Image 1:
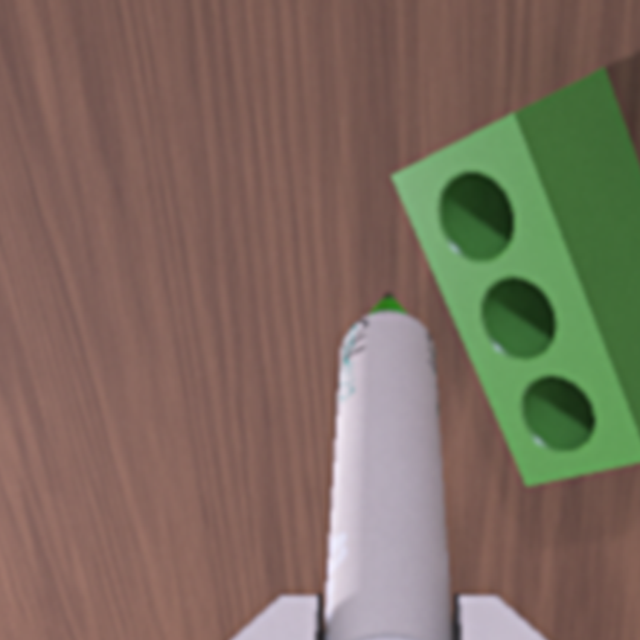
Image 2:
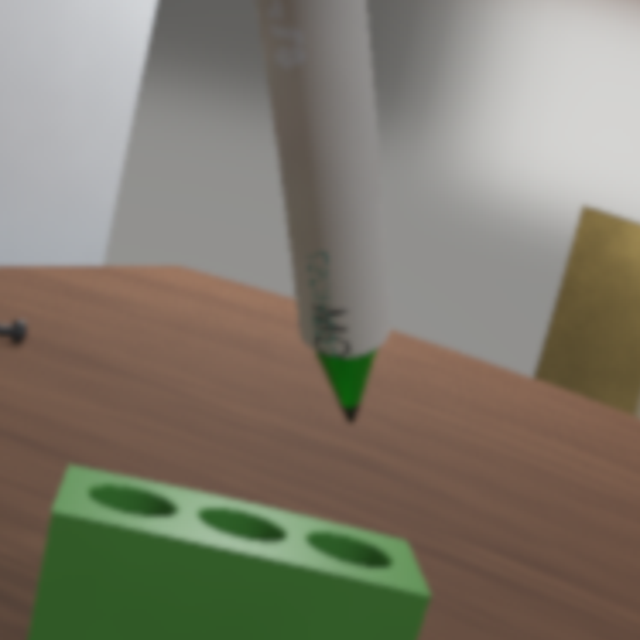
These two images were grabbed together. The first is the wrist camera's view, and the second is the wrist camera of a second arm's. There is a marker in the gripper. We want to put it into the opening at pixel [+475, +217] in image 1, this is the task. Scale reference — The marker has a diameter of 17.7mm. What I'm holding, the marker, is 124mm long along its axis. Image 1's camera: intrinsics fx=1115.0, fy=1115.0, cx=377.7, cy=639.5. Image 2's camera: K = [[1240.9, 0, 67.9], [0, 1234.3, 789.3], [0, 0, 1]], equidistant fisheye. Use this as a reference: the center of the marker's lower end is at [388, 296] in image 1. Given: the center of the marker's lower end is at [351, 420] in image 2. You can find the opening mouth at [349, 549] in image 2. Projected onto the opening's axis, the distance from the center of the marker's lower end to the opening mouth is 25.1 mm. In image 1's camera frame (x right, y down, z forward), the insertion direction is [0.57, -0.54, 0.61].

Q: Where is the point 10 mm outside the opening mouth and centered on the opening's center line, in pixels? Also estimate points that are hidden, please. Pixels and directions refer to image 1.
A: [450, 232]
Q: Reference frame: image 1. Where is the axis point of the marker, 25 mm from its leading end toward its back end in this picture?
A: [388, 356]
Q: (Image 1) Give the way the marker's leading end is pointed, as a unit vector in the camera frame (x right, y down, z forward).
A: [0.01, -0.68, 0.73]
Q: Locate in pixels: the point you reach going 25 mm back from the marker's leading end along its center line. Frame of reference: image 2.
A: [344, 327]
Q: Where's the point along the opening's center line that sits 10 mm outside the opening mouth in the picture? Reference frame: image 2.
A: [362, 505]
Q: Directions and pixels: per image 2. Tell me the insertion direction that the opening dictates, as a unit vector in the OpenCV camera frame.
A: [-0.18, 0.84, 0.52]
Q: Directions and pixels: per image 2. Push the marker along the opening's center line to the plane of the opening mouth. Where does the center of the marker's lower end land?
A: [321, 529]
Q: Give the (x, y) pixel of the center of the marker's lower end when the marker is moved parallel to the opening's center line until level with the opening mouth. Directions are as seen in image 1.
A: [452, 255]
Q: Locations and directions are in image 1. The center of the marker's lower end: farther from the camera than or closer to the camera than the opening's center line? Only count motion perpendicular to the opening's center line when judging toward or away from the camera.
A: Farther
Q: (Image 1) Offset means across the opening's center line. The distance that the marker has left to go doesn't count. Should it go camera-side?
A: Yes.
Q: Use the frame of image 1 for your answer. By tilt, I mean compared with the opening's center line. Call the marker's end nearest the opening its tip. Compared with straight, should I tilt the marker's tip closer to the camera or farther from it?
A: Closer to the camera.
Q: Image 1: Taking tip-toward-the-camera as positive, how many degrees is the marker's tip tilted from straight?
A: -28 degrees
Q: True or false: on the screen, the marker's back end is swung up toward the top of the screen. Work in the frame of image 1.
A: False
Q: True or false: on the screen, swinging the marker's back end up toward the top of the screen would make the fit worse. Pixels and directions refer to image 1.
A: False
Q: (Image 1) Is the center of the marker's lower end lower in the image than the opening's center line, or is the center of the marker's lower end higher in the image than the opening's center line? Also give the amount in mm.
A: 4.3 mm lower
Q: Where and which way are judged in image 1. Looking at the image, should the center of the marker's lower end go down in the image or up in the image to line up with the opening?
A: Up
